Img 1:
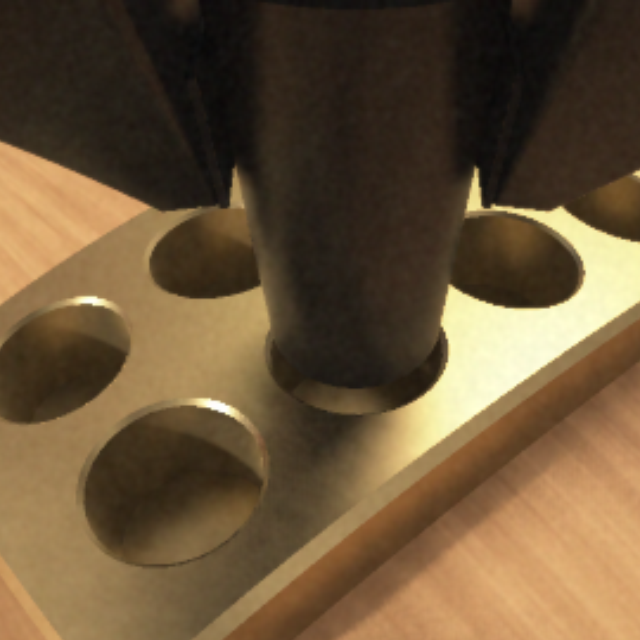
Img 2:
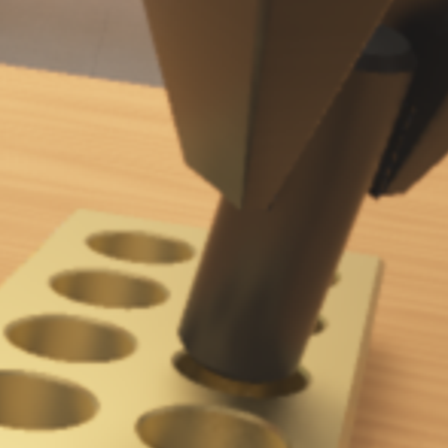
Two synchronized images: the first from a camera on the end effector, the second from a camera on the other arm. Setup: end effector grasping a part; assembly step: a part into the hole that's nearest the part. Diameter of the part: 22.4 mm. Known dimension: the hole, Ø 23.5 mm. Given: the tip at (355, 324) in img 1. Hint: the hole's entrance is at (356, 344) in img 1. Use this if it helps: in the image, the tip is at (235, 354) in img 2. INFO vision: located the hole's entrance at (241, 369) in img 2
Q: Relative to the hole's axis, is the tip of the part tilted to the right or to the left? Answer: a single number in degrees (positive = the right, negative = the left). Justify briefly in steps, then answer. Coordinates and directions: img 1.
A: Tip at (355, 324)
30 mm back along its center line: (355, 174)
If it were straight, that would be at (355, 138)
The difference has a component of 0.4 px to the right
At about 10.11 px/mm, that's 0.4 / 10.11 = 0.0 mm
Its top leans asin(0.0 / 30) = 0° that way
Answer: 0
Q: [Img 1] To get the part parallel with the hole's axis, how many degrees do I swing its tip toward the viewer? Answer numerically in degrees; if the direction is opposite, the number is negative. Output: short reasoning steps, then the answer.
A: If it were straight, the part would be seen about 44° from end-on
It's seen about 32° from end-on
Its top leans 44 - 32 = 12° toward the viewer, so its tip points away from the viewer
Answer: 12
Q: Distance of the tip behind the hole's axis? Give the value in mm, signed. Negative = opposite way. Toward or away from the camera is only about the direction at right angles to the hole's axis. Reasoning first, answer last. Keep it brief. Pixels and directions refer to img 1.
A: Img 1: tip at (355, 324), hole at (356, 344)
Img 2: tip at (235, 354), hole at (241, 369)
Let g be the gap along the axis, d the offset away from img 1's camera, and s the offset to the right in img 1
s ≈ -0.1 mm
In img 1 it looks 2.9 mm out along the axis: 0.67 g + 0.74 d = 2.9
In img 2 it looks 2.4 mm out along the axis: 0.93 g + 0.26 d + 0.25 s = 2.4
Solving: g = 2.0 mm, d = 2.1 mm
Answer: 2.1
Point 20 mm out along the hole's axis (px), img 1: (356, 232)
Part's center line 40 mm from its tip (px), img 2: (308, 148)
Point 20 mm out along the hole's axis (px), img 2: (260, 261)
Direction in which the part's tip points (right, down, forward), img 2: [-0.17, 0.78, 0.60]
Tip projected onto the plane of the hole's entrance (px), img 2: (233, 365)
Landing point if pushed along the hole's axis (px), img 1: (355, 334)
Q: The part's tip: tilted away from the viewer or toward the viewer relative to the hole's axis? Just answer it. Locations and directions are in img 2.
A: Away
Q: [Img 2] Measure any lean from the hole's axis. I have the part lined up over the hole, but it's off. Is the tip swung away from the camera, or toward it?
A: Away from the camera.
